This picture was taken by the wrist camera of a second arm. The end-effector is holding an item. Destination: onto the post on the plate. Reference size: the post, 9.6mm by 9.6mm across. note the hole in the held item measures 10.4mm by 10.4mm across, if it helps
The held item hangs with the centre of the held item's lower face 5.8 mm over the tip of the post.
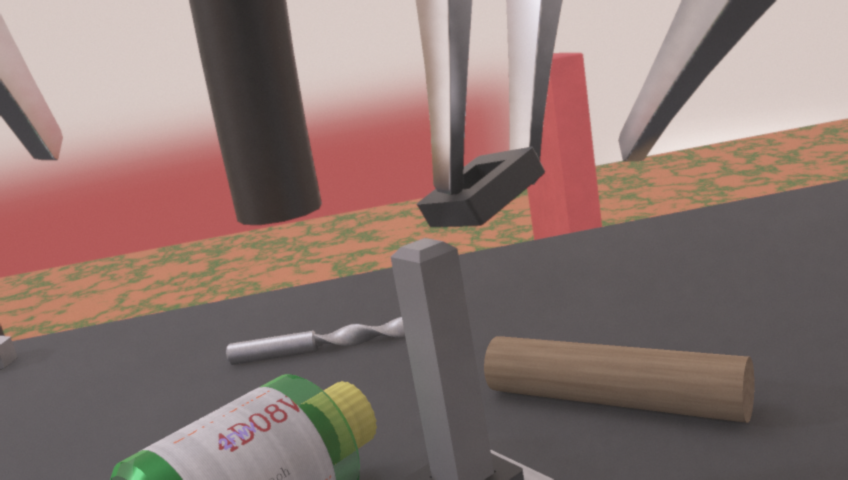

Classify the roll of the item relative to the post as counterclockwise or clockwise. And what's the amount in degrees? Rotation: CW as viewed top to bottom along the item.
5° clockwise
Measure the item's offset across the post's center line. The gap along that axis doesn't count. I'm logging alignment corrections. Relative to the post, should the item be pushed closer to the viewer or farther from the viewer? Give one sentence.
It should be pushed closer to the viewer.
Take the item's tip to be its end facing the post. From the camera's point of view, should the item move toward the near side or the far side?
Toward the near side.
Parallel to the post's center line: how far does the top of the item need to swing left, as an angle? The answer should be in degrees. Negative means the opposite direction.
-20
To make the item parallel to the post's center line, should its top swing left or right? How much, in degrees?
20° right
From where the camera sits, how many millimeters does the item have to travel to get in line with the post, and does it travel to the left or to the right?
14 mm, to the left
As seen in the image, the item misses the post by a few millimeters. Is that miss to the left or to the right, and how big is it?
To the right, 14 mm
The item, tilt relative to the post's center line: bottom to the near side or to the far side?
Far side
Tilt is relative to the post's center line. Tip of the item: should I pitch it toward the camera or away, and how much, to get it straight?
Toward, 4°
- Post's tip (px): (422, 244)
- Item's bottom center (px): (486, 201)
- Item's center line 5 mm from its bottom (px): (474, 179)
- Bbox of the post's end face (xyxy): [400, 238, 443, 250]
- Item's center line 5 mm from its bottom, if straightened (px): (483, 176)
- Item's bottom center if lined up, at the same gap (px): (417, 215)
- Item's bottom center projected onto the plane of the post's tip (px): (490, 228)
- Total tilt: 20°
